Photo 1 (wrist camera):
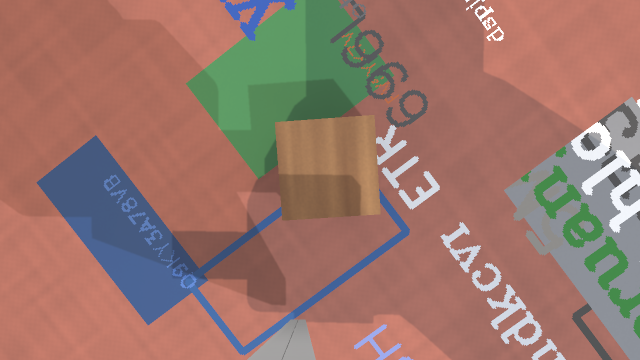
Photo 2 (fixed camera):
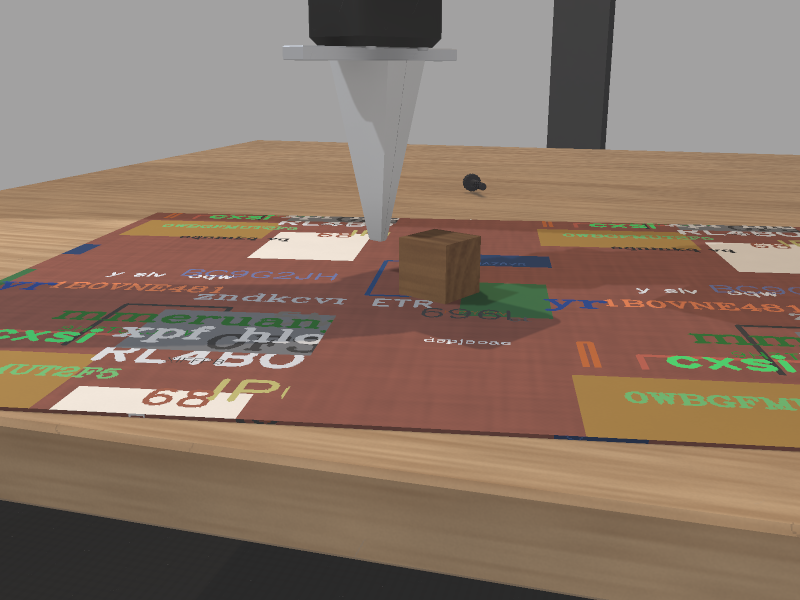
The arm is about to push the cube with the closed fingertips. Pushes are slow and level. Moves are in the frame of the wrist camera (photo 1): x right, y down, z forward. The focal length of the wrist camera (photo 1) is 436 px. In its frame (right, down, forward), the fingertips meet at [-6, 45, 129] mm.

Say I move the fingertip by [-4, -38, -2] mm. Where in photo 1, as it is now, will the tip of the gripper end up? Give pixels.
[283, 203]

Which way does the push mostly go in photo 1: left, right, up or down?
up

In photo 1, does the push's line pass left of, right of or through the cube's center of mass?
Left of it

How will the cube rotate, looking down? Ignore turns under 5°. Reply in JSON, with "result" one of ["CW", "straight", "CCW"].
{"result": "CW"}

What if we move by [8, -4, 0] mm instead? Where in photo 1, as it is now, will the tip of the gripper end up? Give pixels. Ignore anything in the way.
[323, 320]
